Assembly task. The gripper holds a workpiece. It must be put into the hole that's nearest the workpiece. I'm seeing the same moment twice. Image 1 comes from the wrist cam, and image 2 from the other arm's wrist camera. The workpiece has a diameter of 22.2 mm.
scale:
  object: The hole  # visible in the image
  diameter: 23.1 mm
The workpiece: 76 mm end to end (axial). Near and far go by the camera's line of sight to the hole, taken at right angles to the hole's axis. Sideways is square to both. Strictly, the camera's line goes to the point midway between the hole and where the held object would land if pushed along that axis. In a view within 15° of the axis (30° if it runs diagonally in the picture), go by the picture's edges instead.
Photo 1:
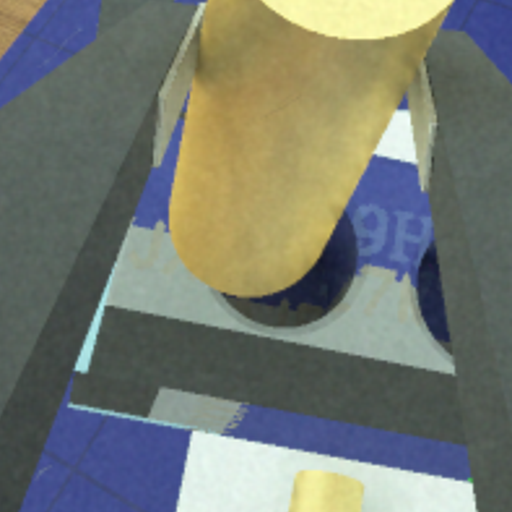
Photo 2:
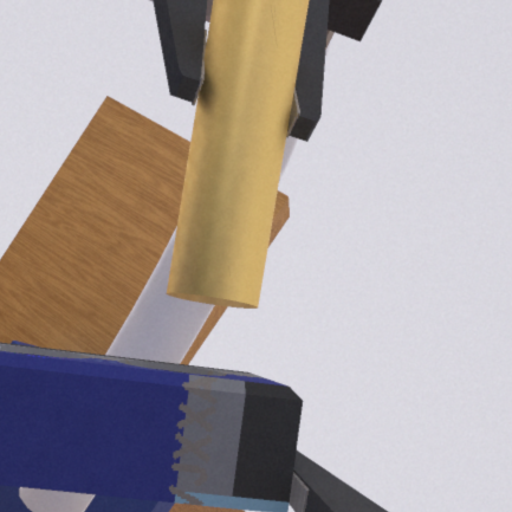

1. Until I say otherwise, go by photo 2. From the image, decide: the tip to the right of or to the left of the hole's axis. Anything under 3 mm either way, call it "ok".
right
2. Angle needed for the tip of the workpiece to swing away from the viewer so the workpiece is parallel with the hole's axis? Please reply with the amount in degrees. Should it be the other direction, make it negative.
1
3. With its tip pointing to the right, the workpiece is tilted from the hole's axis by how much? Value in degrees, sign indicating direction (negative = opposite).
-2
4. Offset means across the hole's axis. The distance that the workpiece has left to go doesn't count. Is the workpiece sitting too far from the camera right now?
Yes
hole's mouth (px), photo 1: (285, 246)
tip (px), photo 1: (250, 214)
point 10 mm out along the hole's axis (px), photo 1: (298, 224)
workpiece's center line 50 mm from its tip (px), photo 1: (305, 55)
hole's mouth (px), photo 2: (172, 367)
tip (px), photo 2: (211, 301)
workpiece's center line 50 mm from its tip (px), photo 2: (245, 92)
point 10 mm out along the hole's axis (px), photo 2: (178, 325)
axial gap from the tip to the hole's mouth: 16.8 mm
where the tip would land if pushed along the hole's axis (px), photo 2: (202, 370)
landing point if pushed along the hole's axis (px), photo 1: (232, 252)
